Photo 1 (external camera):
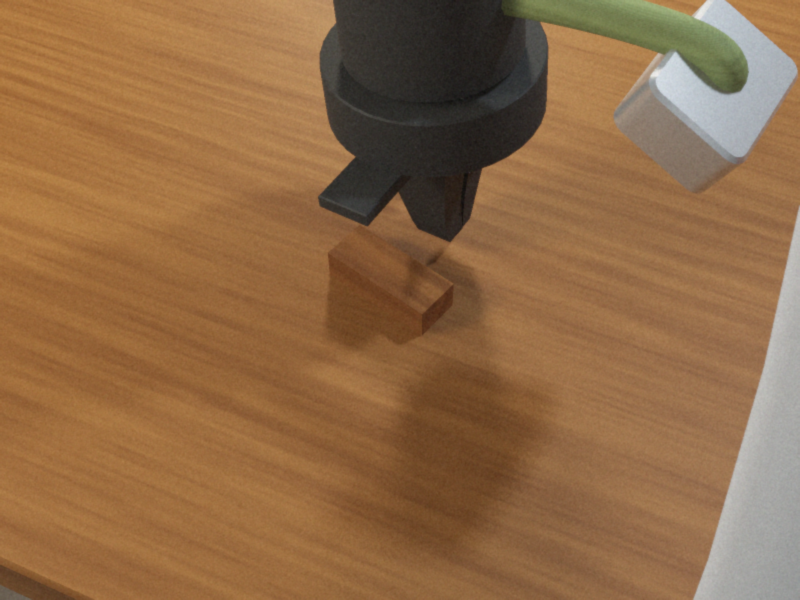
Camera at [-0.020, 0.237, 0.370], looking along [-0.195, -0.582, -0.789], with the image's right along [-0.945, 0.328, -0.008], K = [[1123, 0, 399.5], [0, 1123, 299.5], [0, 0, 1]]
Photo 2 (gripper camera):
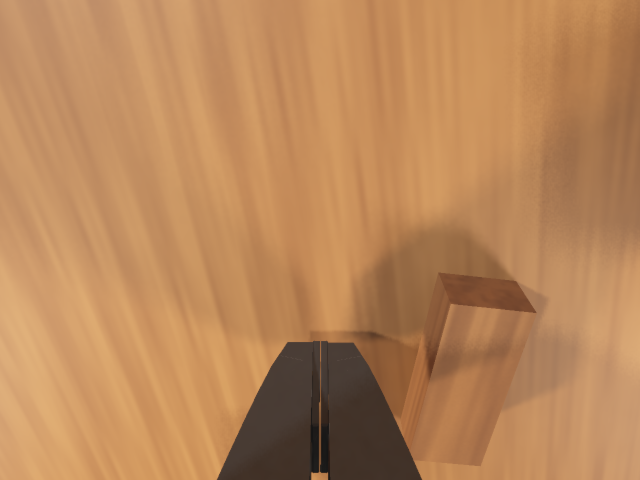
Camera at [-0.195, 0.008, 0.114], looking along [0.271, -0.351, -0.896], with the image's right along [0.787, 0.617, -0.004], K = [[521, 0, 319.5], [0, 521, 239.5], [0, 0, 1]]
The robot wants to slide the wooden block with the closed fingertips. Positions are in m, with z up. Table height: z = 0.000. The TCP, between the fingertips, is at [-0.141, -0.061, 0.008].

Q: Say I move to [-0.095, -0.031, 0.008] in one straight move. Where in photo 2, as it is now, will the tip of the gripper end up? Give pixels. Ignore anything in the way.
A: [530, 379]

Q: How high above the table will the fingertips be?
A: 0.008 m

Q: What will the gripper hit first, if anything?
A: The wooden block

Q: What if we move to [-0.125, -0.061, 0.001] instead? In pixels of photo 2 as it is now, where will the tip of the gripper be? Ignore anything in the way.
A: [365, 373]

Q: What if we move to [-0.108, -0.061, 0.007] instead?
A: [413, 417]

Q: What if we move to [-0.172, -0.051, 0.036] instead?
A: [222, 346]

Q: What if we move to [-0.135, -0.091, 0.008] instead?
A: [273, 439]
